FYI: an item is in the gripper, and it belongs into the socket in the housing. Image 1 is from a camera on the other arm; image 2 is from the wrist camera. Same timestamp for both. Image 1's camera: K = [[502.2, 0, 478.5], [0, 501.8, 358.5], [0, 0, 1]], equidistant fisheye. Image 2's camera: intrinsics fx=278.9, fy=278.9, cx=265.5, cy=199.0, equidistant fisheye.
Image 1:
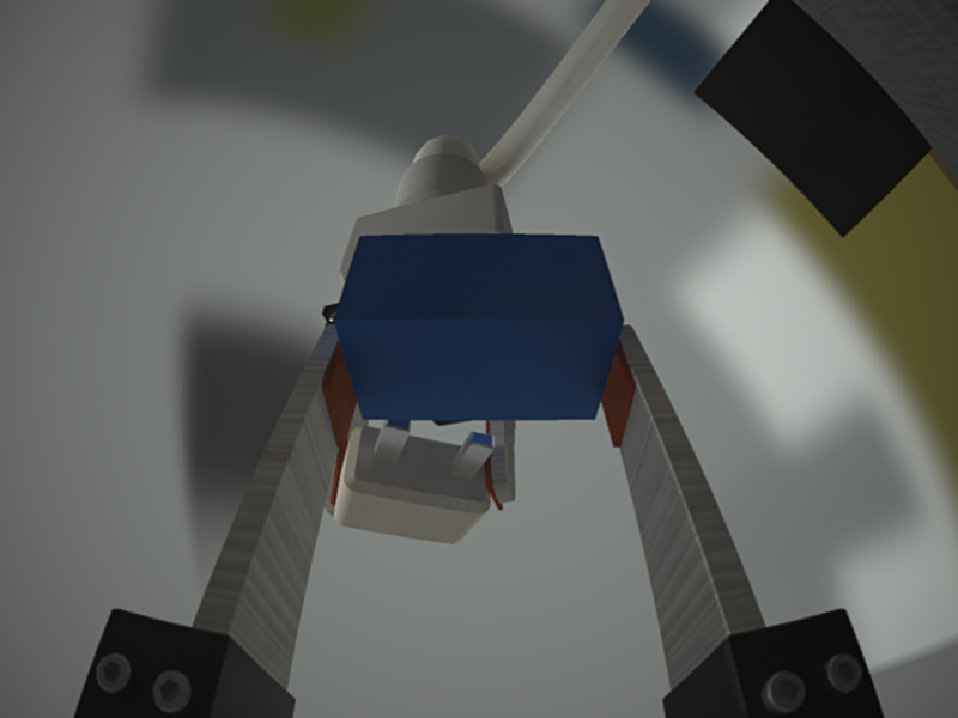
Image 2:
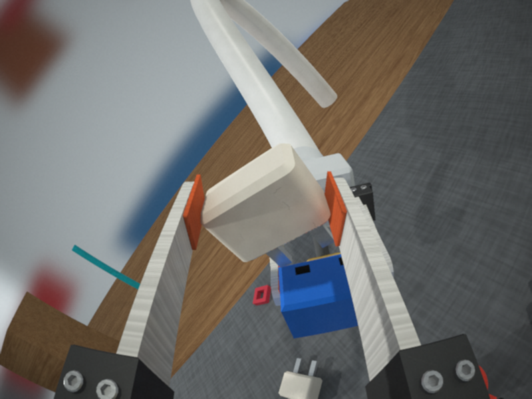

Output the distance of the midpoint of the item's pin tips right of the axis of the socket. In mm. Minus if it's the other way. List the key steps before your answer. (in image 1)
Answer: Tip at (441, 430), socket at (467, 403)
Gap along the axis ≈ 11.7 mm
Pushed straight in, it lands at (438, 402)
Its miss has a component of 29.1 px left
Scale that way ≈ 4.34 px/mm
Offset = 29.1 / 4.34 = 6.7 mm
Final answer: -6.7

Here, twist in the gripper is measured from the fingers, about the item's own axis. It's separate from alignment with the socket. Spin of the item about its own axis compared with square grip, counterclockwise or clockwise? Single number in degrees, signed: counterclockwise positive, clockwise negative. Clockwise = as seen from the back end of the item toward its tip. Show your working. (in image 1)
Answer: Across its tip, its midline runs from (386, 418) to (494, 441)
Square in the fingers, that would run from (386, 418) to (494, 441)
So it's rolled about 0°
Final answer: 0

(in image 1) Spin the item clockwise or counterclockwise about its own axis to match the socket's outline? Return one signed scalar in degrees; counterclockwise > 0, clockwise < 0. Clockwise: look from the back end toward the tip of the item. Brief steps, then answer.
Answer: Across its tip, its midline runs from (386, 418) to (494, 441)
Matched to the socket, that would run from (386, 418) to (494, 441)
So it's rolled about 0°
Final answer: 0

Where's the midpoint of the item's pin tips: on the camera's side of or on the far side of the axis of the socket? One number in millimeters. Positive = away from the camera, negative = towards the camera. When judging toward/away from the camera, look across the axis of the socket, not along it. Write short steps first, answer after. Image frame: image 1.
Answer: Tip at (441, 430), socket at (467, 403)
Gap along the axis ≈ 11.7 mm
Pushed straight in, it lands at (438, 402)
Its miss has a component of 2.8 px away from the camera
Scale that way ≈ 3.45 px/mm
Offset = 2.8 / 3.45 = 0.8 mm
Final answer: 0.8

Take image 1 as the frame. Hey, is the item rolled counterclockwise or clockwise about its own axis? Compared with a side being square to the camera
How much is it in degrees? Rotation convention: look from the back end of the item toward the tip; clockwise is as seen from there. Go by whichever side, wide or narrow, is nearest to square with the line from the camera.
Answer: Clockwise, 20 degrees
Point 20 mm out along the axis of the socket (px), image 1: (469, 449)
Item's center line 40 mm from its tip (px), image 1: (405, 497)
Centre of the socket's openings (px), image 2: (324, 265)
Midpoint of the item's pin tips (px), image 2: (307, 252)
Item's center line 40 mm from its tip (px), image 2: (254, 194)
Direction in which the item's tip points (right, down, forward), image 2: [0.58, 0.66, 0.48]
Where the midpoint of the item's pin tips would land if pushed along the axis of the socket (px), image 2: (311, 268)

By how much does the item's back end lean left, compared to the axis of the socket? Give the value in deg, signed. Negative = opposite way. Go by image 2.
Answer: 20
